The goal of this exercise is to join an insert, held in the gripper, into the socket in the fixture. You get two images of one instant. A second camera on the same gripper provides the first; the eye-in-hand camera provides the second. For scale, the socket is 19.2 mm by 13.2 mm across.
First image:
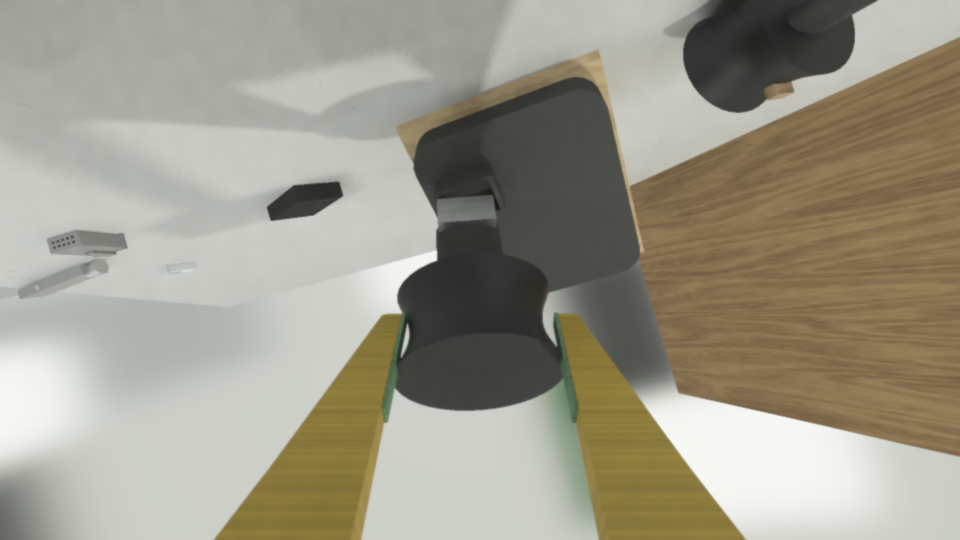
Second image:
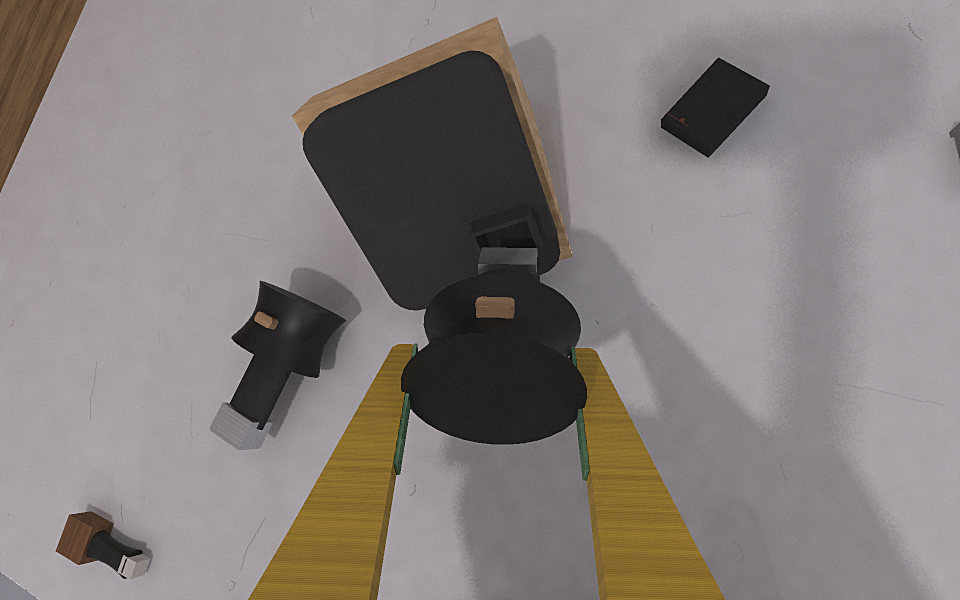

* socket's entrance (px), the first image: [469, 203]
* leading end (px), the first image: [465, 211]
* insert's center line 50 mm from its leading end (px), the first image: [475, 323]
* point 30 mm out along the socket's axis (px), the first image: [468, 253]
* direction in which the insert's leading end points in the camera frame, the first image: [-0.07, -0.70, 0.71]
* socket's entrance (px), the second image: [506, 244]
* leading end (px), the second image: [509, 263]
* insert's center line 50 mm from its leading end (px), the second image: [497, 350]
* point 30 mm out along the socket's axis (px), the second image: [506, 293]
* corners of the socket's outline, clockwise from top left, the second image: [474, 237], [526, 220], [537, 251], [487, 266]
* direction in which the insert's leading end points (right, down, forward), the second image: [0.12, -0.51, 0.85]
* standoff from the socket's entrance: 9 mm
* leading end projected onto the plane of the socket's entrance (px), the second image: [509, 250]
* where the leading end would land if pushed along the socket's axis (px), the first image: [466, 197]
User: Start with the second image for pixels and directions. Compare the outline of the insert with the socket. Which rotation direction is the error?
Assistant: Clockwise
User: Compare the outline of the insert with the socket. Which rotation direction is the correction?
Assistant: Counterclockwise
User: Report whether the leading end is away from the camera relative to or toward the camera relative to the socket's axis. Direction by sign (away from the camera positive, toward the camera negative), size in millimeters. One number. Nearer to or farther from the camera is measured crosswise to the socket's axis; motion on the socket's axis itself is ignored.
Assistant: 2
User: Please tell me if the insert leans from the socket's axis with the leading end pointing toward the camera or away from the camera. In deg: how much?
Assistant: away, 5°
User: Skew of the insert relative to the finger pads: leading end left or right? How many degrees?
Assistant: right, 4°
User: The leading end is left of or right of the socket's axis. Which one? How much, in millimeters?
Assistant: right, 1 mm
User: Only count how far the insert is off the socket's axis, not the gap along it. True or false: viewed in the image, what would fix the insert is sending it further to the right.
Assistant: False
